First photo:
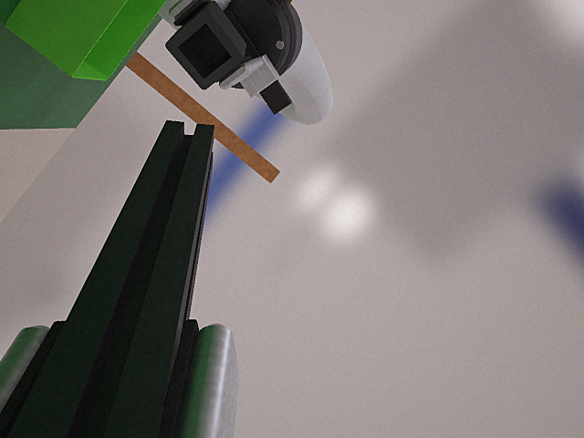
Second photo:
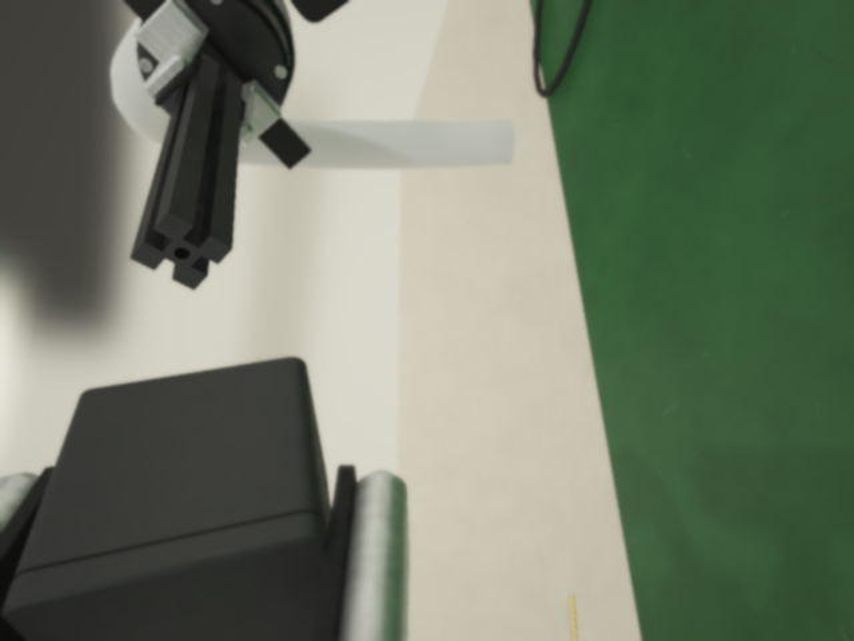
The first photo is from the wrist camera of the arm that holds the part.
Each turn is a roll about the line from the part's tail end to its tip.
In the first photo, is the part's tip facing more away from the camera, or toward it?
Away
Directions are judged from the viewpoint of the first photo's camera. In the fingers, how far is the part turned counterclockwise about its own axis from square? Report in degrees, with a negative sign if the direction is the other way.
-8
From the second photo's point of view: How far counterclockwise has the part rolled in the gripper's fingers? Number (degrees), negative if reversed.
+8
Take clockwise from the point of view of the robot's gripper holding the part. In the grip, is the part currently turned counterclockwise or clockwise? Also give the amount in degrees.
8° clockwise
